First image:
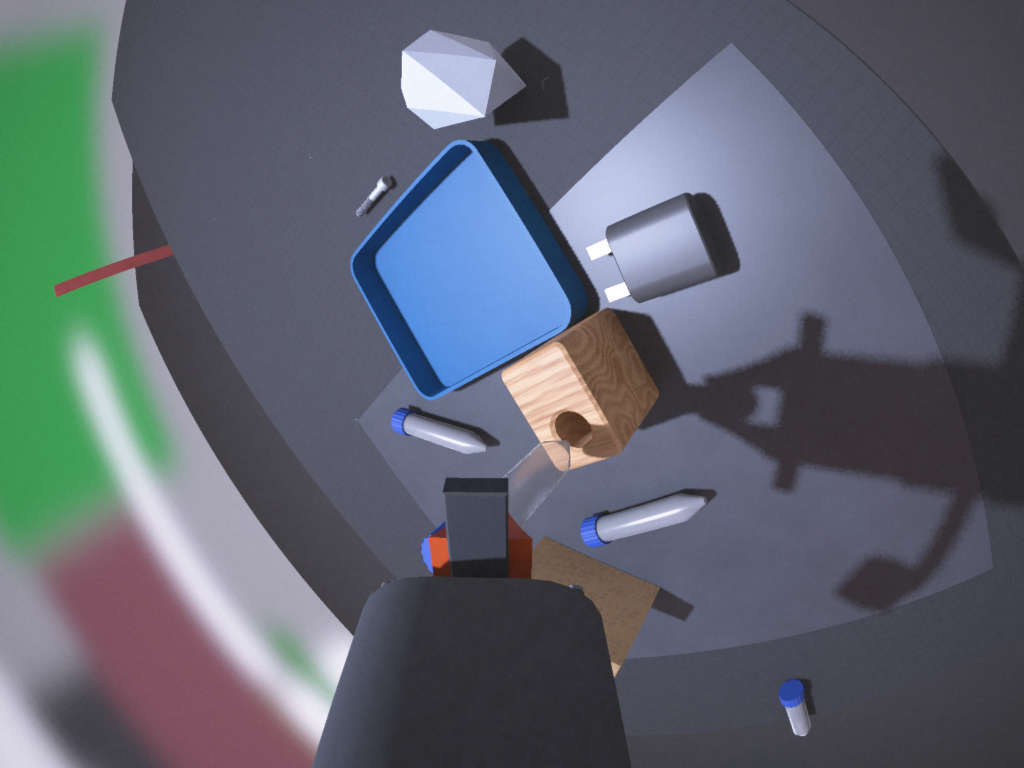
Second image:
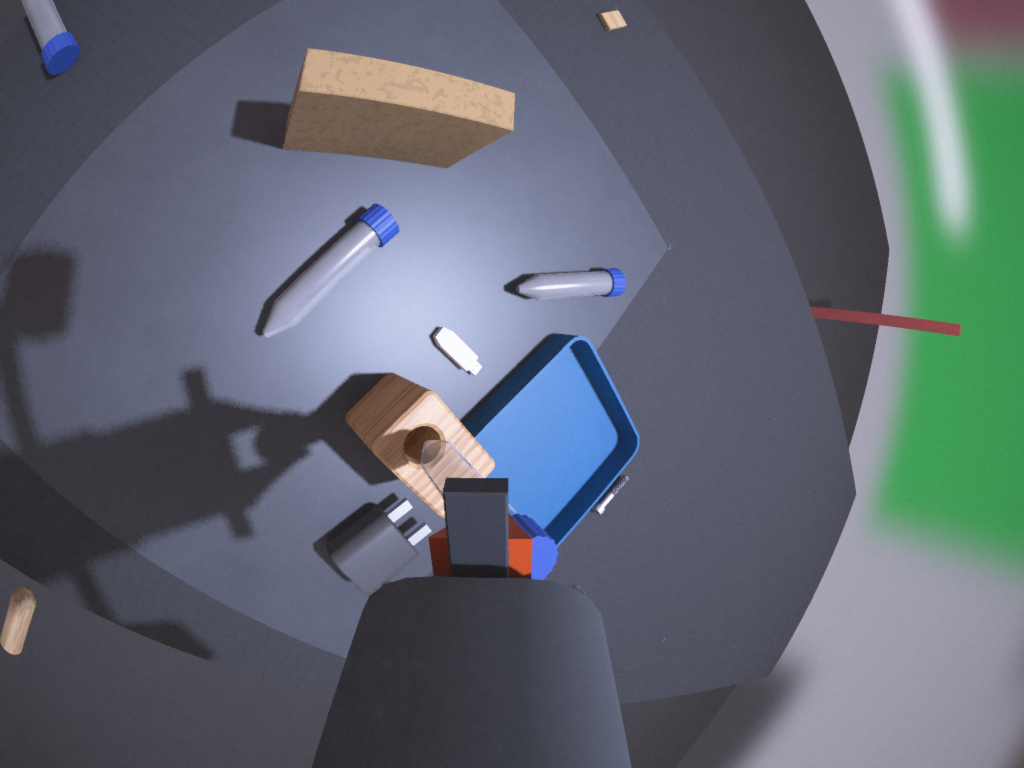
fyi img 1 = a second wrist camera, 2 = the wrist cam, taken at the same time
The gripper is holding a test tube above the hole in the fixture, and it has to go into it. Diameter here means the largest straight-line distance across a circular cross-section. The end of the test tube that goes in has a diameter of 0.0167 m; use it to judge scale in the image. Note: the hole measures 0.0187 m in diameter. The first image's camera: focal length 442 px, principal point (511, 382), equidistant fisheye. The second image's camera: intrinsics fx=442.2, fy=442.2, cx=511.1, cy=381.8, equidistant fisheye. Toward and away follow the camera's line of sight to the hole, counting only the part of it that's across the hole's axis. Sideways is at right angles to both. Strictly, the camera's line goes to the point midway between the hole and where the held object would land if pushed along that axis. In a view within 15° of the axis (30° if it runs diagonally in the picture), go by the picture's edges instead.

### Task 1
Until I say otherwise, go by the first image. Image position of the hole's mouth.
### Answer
(571, 431)
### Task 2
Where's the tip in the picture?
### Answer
(565, 444)
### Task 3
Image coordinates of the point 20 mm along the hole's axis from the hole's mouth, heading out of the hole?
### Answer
(550, 454)
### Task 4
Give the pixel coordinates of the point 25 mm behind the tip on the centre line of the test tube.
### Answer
(541, 470)
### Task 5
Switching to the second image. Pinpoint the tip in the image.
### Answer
(428, 444)
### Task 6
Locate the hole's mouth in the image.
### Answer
(424, 446)
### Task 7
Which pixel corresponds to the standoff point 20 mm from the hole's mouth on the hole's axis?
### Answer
(441, 460)
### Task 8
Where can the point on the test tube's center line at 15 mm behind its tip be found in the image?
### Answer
(439, 458)
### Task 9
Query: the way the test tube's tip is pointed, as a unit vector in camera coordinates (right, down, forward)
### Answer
[-0.48, -0.29, 0.83]
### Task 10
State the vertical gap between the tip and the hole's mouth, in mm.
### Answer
6.2 mm
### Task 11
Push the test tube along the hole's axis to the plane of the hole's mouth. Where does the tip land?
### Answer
(422, 440)
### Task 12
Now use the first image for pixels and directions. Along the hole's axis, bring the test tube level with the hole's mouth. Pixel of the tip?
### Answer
(571, 437)
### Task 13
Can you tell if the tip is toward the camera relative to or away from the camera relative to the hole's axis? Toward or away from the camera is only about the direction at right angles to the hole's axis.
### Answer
away
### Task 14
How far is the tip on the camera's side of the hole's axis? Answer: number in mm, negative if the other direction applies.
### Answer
-2.5
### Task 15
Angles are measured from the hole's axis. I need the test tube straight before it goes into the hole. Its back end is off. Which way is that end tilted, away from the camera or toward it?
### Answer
Toward the camera.
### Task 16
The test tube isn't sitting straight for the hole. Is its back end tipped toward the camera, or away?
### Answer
Toward
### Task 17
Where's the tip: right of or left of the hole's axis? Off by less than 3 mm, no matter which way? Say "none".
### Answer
none
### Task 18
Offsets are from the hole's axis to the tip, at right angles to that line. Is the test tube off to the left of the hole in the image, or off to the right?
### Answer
It's off to the right.
